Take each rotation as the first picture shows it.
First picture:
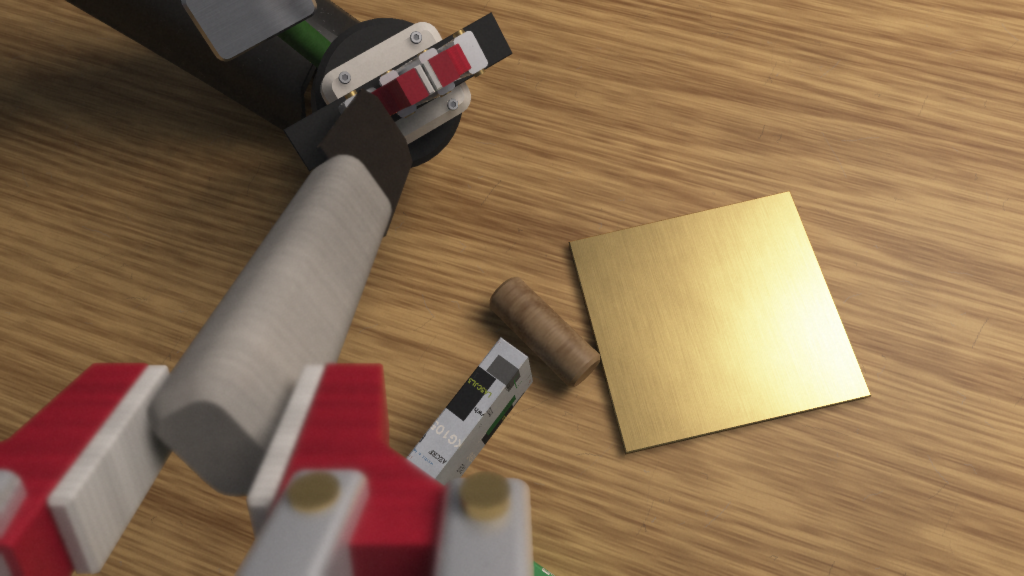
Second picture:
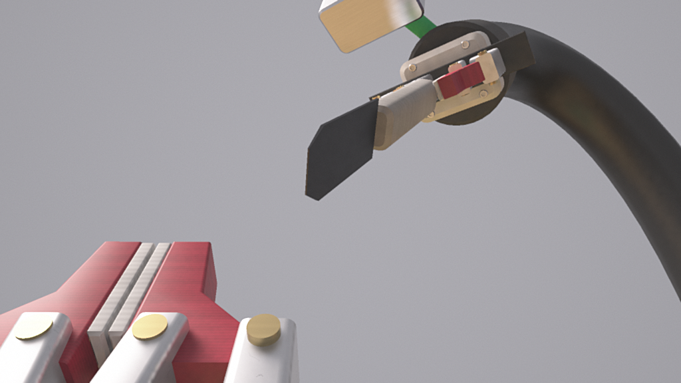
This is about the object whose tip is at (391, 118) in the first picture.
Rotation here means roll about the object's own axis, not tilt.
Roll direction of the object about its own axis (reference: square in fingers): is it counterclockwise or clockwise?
Counterclockwise
